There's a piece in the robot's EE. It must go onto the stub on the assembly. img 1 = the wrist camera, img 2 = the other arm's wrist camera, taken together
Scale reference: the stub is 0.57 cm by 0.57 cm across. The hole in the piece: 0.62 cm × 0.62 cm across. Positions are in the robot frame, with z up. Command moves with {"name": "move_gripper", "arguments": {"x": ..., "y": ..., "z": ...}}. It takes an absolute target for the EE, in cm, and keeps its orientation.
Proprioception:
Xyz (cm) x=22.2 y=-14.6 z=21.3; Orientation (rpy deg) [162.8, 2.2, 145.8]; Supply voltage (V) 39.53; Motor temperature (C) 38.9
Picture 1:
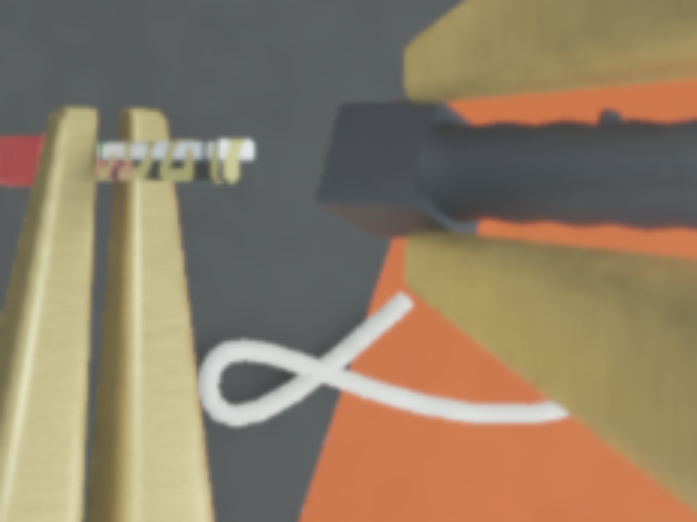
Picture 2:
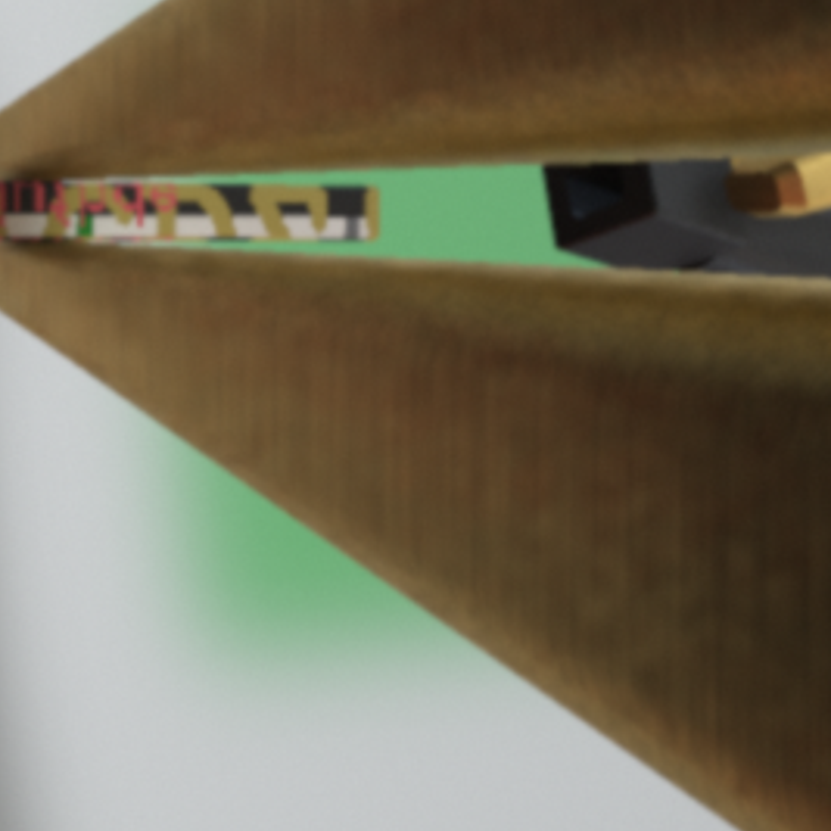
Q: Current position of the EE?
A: x=22.2 y=-14.6 z=21.3
